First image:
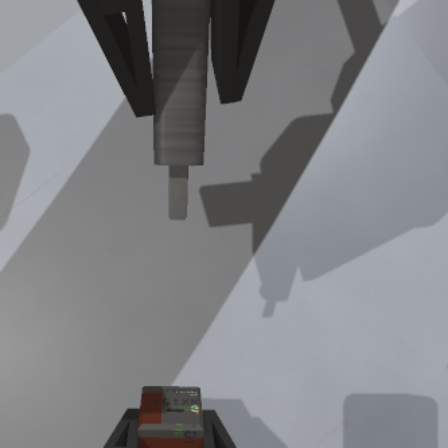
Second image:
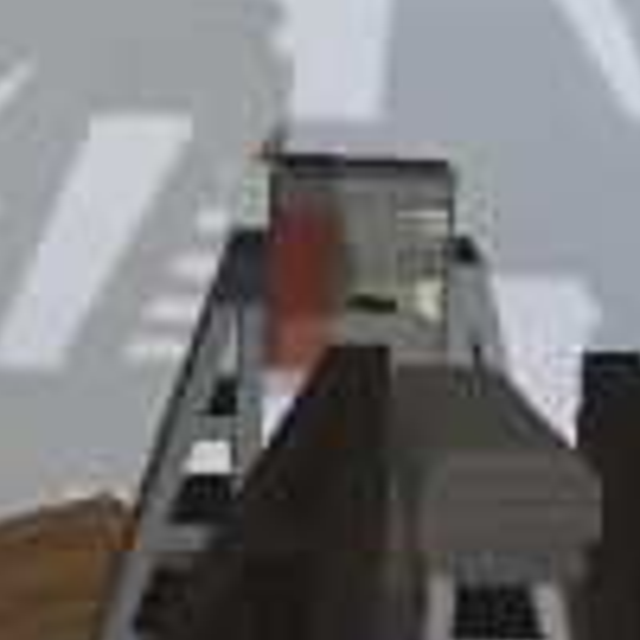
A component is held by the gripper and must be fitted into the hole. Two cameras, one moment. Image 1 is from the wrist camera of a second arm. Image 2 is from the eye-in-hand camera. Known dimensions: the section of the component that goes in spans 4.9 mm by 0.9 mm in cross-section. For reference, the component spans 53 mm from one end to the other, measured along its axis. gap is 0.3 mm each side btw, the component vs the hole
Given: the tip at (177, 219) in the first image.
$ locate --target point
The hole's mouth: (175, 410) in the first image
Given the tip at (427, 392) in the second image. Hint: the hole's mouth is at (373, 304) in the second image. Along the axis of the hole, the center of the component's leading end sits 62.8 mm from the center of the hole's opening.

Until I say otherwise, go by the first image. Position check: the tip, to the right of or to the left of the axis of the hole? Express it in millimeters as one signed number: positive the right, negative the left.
-0.5
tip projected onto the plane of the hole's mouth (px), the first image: (174, 408)
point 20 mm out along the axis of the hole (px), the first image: (176, 360)
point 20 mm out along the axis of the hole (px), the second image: (388, 330)
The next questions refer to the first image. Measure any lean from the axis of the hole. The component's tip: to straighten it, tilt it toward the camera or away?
Away, by 2°.
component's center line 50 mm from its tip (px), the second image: (504, 508)
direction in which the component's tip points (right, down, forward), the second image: [-0.12, -0.13, 0.99]
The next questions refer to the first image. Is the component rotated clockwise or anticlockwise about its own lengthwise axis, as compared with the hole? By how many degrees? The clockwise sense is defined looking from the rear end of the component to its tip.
Unclear from this view: probably between 5 deg clockwise and 30 deg anticlockwise. A closer look or another angle would help.
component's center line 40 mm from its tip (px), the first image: (180, 24)
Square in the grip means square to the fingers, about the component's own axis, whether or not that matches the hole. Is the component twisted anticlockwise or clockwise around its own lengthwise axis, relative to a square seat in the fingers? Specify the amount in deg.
Hard to tell from this view: probably between 5 deg clockwise and 30 deg anticlockwise. I'd look again from closer, or from another side.
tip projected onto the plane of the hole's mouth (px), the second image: (370, 293)
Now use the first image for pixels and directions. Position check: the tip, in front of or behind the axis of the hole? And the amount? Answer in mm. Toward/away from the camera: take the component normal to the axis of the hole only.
behind, 1.3 mm
